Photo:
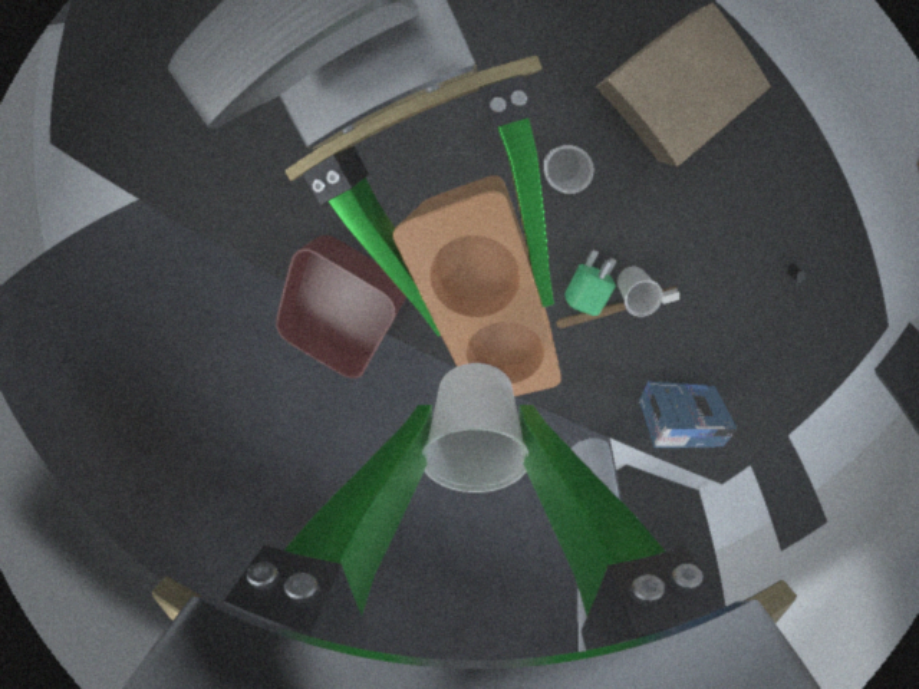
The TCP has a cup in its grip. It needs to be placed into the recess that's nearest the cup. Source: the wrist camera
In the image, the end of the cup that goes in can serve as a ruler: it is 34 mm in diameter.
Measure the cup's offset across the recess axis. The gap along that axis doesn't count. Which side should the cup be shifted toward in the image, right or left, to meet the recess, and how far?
Right, 13.7 mm
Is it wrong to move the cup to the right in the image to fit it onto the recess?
No
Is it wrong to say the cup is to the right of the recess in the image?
Yes
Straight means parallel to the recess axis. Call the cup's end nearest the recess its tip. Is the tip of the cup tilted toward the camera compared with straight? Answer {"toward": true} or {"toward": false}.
{"toward": false}
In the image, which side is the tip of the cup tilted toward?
Left
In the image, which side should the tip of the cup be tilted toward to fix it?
Right
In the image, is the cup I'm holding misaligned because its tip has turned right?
No
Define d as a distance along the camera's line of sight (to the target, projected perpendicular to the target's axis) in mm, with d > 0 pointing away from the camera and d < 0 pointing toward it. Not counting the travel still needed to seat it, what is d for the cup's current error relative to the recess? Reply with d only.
2.1
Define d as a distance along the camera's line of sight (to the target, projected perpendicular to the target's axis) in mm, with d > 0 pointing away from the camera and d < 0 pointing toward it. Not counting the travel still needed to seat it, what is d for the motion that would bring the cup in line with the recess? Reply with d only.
-2.1
